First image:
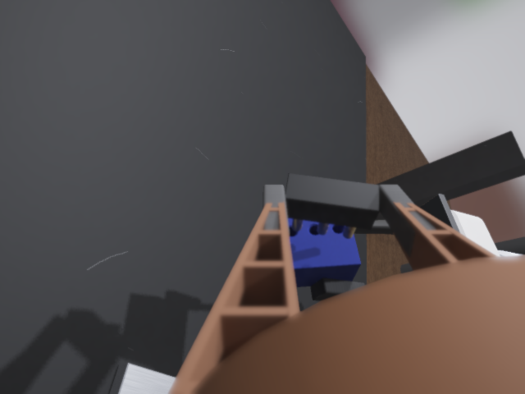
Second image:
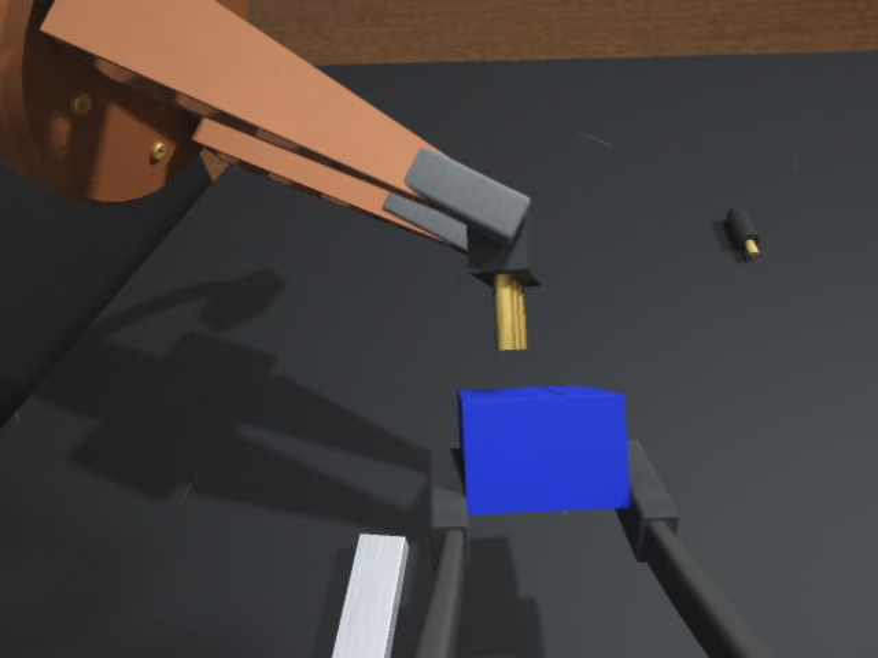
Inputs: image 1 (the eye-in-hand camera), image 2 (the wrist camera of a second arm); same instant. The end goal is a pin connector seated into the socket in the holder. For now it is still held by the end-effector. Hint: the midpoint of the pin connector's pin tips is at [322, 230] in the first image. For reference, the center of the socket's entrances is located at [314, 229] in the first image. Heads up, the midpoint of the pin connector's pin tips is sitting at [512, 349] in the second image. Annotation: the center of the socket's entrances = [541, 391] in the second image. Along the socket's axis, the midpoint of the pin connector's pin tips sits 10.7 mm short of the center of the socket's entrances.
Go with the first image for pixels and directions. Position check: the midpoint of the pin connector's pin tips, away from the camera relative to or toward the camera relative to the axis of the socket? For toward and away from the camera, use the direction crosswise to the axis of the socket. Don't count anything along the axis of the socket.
Toward
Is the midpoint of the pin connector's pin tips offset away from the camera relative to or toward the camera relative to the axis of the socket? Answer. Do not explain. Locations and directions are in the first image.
Toward
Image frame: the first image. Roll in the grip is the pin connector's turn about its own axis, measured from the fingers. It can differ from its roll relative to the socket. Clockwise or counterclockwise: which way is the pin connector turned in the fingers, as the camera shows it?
clockwise
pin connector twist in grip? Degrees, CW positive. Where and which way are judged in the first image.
+9°
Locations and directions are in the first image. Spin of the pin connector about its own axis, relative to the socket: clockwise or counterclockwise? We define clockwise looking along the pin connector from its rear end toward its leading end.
Clockwise
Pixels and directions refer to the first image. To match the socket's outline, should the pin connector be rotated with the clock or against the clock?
against
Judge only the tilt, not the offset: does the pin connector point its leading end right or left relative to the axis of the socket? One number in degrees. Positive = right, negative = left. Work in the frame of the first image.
0
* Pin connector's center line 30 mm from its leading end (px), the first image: [331, 193]
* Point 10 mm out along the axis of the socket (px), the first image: [317, 219]
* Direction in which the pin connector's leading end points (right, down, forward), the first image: [0.00, 0.56, 0.83]
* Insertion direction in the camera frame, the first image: [0.00, 0.56, 0.83]
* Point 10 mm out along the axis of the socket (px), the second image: [539, 351]
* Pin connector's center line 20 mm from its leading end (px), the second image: [508, 268]
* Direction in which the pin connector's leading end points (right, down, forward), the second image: [0.05, 1.00, -0.04]
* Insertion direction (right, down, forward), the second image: [0.04, 1.00, -0.04]
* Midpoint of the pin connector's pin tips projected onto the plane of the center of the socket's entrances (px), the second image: [514, 393]
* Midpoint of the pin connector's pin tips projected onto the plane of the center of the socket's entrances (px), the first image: [319, 241]
